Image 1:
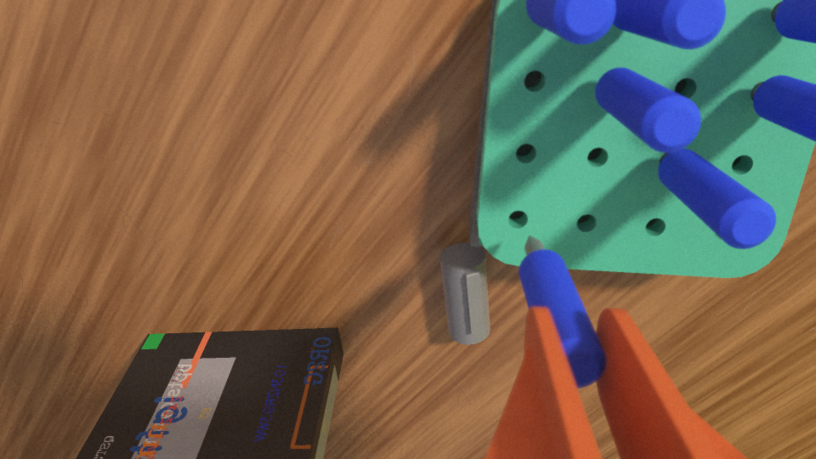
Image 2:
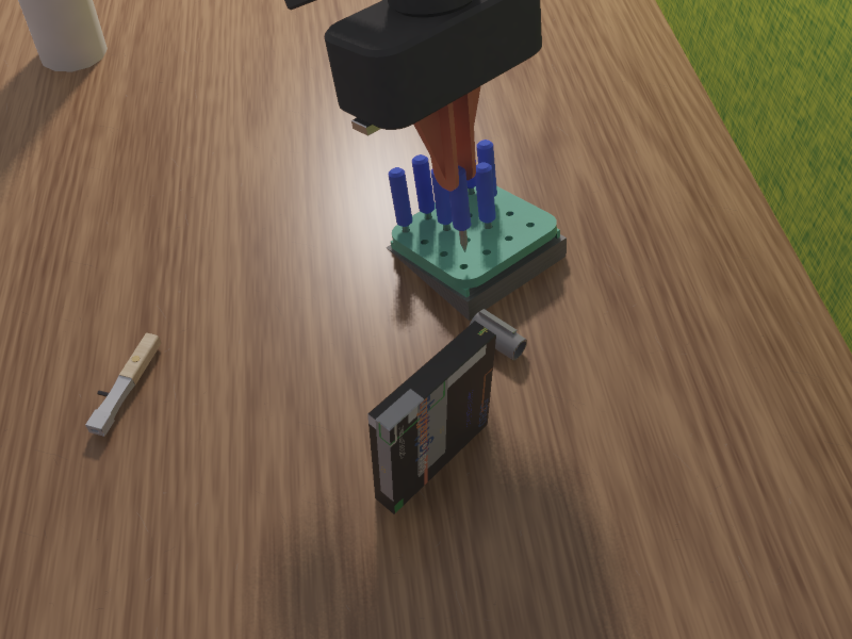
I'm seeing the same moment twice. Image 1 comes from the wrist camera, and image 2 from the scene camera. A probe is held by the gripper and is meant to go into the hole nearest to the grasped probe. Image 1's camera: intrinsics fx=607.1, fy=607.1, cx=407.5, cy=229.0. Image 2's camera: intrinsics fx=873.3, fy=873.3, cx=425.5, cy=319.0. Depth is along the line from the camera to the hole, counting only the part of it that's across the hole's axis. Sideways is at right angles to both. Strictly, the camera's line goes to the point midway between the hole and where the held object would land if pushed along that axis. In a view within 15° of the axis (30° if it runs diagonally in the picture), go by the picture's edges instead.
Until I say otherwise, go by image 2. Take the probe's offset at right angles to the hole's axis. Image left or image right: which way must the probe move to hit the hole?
Image left
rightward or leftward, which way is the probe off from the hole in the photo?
rightward
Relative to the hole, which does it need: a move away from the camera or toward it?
toward
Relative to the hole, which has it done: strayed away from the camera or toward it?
away
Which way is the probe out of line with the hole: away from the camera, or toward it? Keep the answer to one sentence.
It is out of line away from the camera.
